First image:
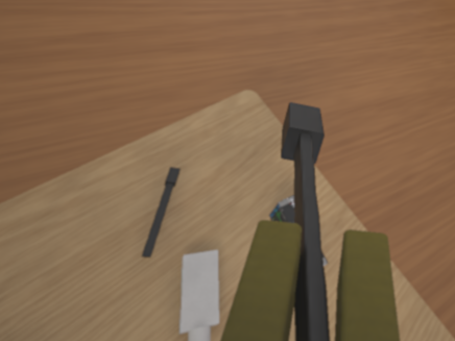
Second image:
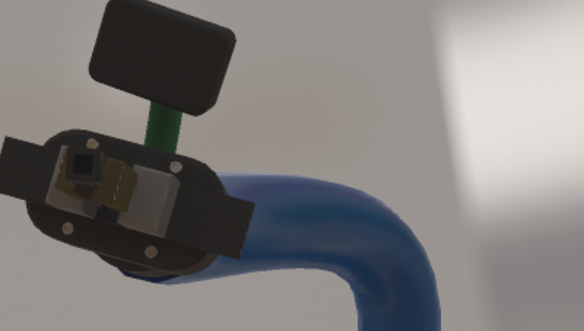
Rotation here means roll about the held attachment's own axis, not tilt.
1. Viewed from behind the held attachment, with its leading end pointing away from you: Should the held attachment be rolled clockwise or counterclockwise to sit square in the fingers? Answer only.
Counterclockwise

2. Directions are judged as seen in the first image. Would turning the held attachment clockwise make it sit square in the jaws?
No

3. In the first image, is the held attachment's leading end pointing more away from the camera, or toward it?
Away
